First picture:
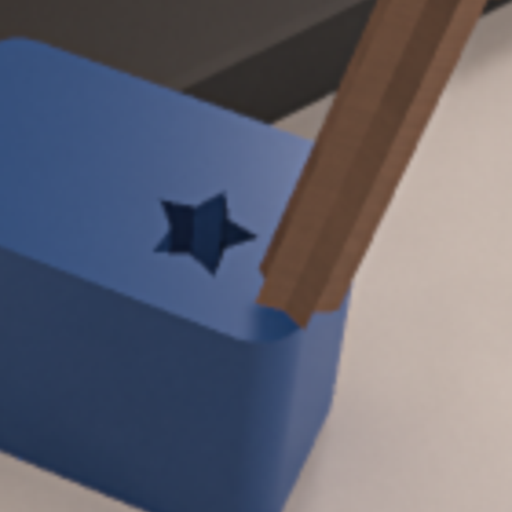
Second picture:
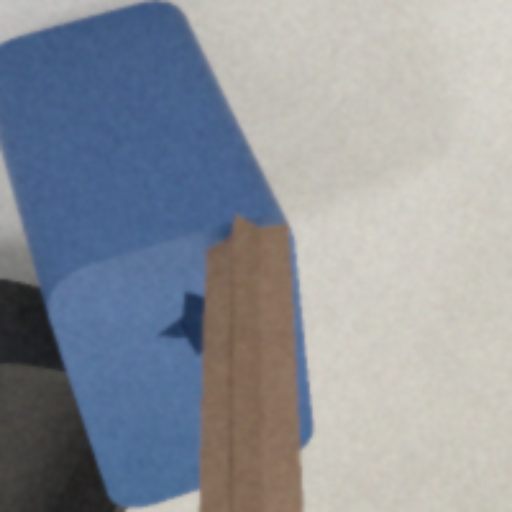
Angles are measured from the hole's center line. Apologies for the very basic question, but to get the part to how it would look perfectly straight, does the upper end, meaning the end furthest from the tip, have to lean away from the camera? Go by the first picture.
No

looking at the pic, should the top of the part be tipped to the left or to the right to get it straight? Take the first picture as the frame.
left

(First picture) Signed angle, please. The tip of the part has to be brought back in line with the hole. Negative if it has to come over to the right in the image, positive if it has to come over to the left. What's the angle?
-14°

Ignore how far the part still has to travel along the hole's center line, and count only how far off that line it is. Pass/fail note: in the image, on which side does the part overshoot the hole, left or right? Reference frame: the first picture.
Right

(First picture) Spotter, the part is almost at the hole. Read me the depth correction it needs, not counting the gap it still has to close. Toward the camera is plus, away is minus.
-11 mm

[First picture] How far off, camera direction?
11 mm too close to the camera.
